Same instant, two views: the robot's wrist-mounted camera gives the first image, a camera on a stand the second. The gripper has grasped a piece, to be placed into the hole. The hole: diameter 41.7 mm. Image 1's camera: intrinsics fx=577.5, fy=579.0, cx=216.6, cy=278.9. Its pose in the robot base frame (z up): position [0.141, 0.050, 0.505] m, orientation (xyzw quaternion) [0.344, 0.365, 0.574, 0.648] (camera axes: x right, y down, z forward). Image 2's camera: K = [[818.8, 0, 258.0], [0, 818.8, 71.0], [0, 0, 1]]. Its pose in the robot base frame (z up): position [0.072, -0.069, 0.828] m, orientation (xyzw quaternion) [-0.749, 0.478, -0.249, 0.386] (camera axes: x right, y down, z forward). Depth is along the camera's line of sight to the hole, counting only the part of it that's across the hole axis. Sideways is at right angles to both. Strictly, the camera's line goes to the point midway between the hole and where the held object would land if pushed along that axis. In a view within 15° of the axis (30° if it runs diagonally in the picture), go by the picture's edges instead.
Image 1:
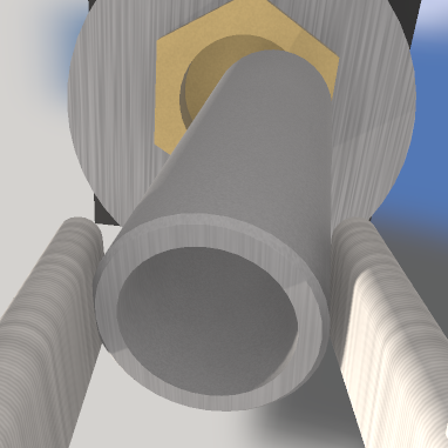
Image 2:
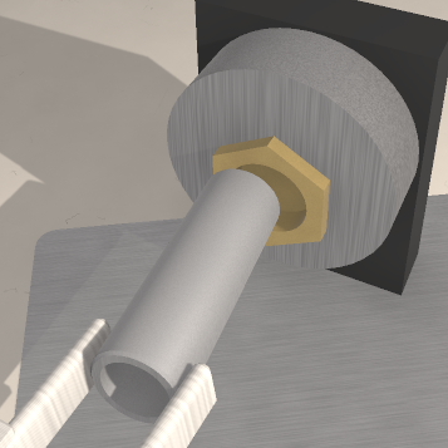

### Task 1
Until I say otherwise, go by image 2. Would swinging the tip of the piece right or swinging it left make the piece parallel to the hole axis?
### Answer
Right
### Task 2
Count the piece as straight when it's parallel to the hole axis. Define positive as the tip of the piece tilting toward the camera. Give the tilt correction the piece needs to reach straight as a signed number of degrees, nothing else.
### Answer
5
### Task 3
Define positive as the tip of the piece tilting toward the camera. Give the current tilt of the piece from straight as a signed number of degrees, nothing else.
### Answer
-5
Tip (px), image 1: (271, 113)
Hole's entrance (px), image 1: (242, 102)
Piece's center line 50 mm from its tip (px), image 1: (252, 173)
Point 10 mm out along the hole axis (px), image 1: (241, 110)
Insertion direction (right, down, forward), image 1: [0.08, -0.49, 0.87]
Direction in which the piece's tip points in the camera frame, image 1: [0.17, -0.53, 0.83]
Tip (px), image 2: (242, 201)
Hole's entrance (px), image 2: (266, 198)
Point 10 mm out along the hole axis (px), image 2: (257, 211)
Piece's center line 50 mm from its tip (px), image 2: (201, 273)
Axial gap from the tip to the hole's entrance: 7 mm
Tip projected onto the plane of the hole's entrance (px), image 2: (248, 191)
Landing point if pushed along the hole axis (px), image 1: (271, 107)
